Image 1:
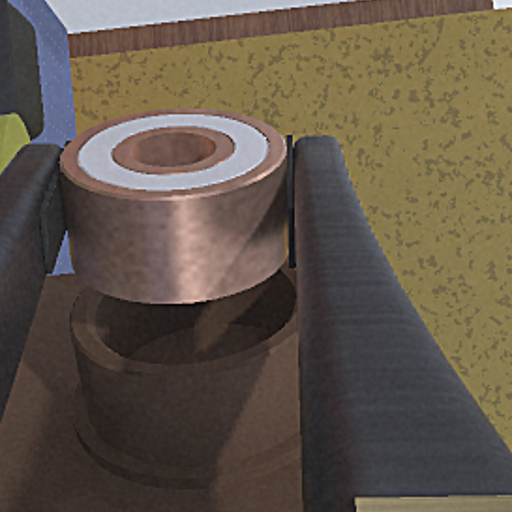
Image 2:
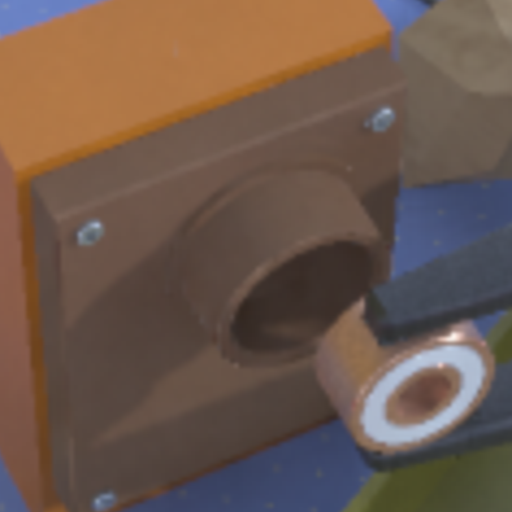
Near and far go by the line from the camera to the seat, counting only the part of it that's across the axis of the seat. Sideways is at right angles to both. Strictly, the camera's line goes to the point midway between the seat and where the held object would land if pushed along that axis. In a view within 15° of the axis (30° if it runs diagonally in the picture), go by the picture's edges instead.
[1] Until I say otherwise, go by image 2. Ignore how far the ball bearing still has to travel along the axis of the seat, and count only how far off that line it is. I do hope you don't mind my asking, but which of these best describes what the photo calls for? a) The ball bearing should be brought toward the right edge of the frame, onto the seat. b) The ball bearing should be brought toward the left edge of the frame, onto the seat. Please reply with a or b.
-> b
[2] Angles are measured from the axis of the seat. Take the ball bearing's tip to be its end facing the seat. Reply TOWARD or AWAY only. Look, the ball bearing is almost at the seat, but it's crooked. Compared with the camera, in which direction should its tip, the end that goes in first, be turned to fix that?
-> TOWARD
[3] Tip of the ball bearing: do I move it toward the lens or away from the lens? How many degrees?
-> Toward the lens, 5°
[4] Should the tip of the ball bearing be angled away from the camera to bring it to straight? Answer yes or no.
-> no
